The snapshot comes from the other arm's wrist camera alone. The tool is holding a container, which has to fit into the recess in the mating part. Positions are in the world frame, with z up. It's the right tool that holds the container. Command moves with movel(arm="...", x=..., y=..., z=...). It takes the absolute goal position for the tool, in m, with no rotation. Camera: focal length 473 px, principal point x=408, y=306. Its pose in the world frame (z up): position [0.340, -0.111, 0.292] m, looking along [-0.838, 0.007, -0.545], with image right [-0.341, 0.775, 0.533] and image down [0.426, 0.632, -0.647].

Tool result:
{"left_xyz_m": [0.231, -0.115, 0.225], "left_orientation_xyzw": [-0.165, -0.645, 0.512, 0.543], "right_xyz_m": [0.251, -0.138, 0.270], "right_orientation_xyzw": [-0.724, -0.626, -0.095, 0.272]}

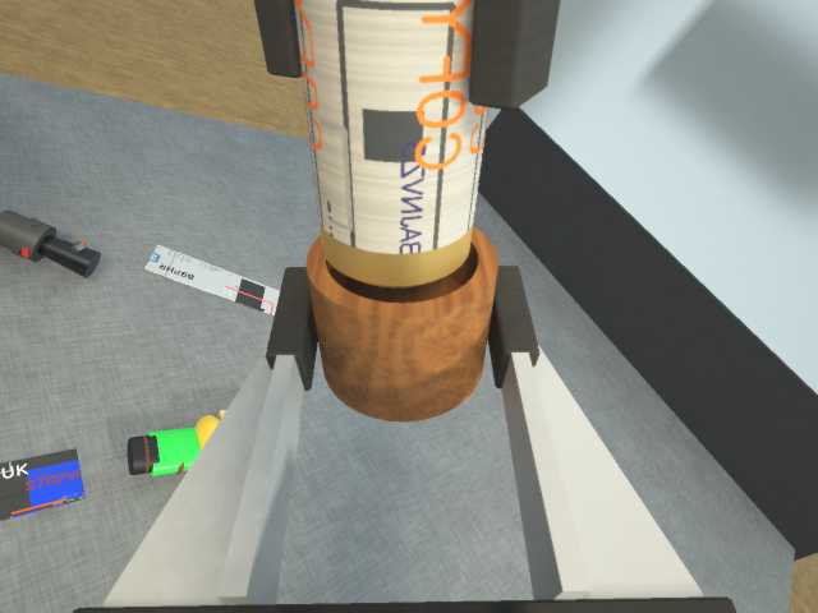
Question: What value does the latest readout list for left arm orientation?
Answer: [-0.165, -0.645, 0.512, 0.543]
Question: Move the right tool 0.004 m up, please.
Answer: movel(arm="right", x=0.251, y=-0.138, z=0.274)
